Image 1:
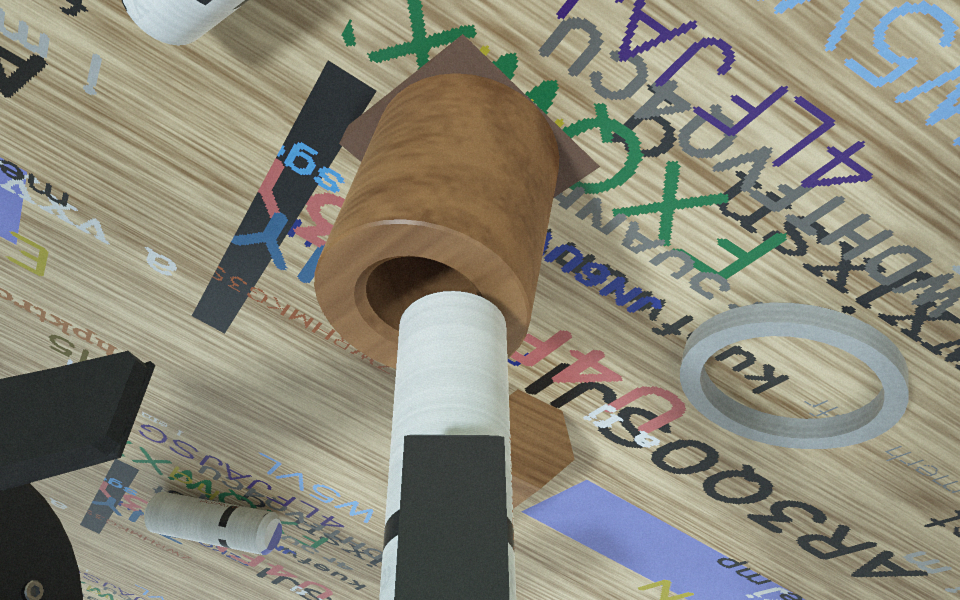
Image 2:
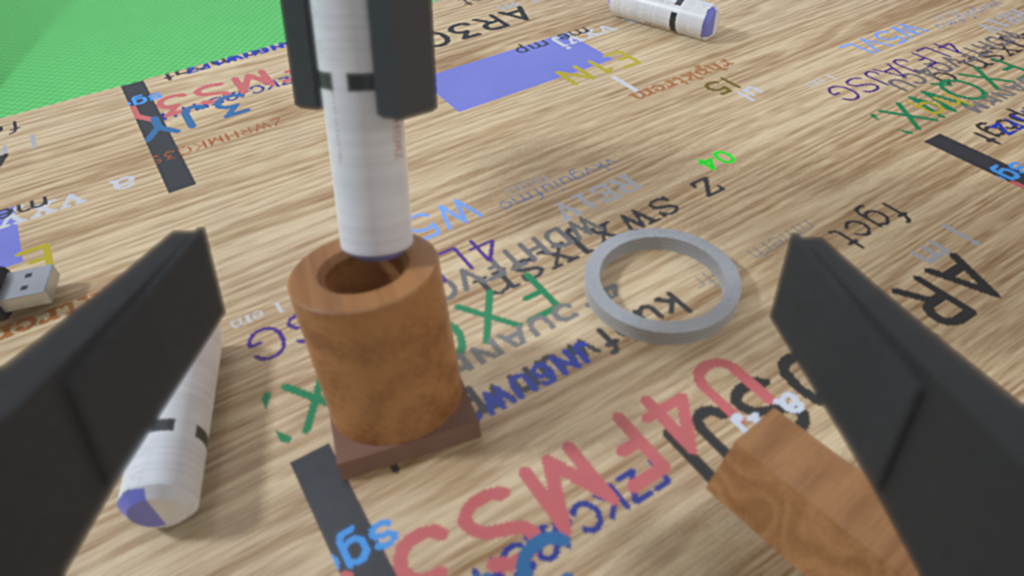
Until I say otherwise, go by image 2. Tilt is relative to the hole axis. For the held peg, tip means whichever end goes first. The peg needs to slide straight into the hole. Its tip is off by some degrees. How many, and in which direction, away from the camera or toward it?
7 degrees, toward the camera.

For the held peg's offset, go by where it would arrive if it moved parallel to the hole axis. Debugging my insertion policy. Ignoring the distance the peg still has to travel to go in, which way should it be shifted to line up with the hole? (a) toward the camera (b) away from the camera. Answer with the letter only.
a

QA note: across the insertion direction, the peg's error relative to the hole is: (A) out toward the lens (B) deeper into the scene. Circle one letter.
B

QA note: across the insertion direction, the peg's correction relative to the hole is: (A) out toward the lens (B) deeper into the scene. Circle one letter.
A

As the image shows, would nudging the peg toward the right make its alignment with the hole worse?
Yes

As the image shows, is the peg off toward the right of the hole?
Yes

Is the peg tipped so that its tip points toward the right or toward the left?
Its tip points toward the left.

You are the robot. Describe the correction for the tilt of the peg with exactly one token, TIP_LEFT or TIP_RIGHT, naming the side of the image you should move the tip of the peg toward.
TIP_RIGHT
